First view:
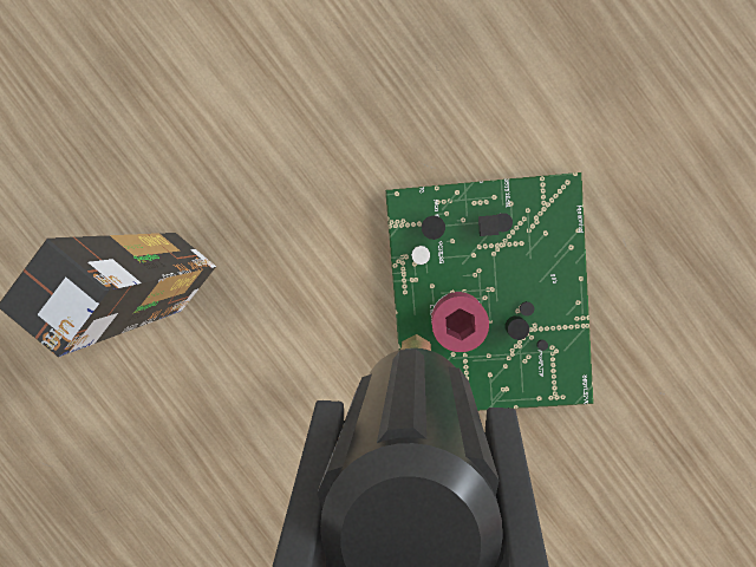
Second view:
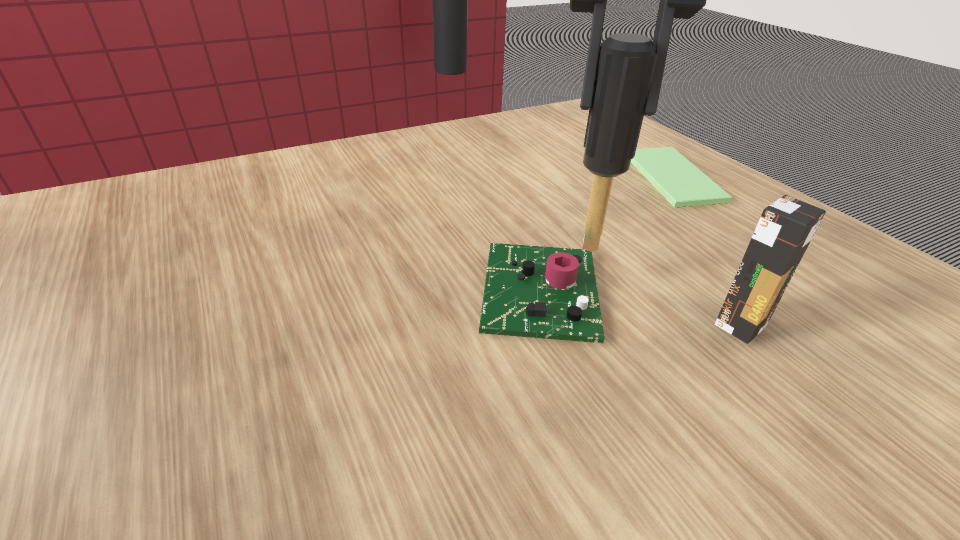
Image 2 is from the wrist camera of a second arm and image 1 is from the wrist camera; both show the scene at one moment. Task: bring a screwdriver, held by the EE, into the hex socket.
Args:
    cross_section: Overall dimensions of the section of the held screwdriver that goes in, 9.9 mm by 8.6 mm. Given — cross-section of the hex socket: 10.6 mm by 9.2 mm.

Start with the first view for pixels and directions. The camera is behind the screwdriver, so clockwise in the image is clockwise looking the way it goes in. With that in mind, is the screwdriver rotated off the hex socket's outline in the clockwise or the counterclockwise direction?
It's rotated off in the clockwise direction.
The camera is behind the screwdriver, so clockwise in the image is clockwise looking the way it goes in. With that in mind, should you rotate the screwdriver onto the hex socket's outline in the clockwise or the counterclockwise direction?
Rotate it in the counterclockwise direction.
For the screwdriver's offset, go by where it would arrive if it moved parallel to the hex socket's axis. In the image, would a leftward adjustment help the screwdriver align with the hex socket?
No
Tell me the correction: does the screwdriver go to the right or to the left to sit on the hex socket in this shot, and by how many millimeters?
To the right, 14.1 millimeters
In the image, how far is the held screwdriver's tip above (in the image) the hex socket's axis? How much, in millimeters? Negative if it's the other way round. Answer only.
-6.7
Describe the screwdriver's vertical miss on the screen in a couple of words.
Too far down
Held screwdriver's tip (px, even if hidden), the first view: (416, 349)
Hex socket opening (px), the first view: (460, 324)
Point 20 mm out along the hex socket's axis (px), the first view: (465, 336)
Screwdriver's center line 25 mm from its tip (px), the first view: (415, 369)
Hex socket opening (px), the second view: (563, 261)
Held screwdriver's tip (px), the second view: (590, 247)
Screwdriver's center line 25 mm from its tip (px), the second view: (597, 209)
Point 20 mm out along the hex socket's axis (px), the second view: (567, 232)
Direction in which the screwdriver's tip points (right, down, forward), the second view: [-0.02, 0.79, 0.61]
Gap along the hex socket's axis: 7.5 mm
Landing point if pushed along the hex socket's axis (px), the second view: (588, 258)
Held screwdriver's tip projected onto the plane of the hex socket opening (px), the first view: (416, 344)
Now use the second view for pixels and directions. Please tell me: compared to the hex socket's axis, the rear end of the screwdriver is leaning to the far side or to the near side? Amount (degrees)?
0°
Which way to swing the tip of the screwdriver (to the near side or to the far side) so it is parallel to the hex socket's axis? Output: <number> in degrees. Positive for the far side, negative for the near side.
0
